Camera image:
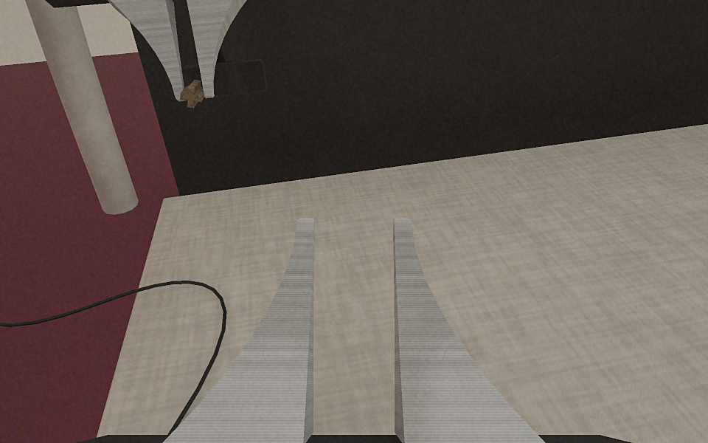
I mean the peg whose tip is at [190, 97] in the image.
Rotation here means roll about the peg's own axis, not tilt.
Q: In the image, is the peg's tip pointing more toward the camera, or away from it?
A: Toward

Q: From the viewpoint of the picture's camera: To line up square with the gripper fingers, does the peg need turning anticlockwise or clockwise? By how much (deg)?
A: Anticlockwise, 13.9 deg
